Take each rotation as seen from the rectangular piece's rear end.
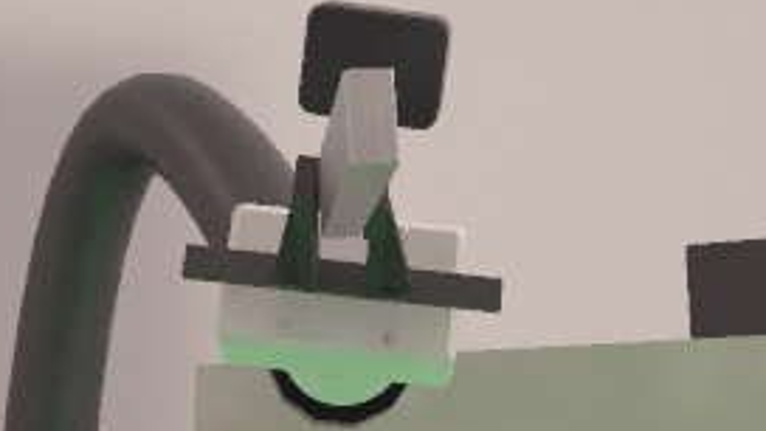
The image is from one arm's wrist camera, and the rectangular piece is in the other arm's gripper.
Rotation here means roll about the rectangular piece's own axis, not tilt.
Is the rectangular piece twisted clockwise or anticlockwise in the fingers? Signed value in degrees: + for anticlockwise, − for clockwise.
-10
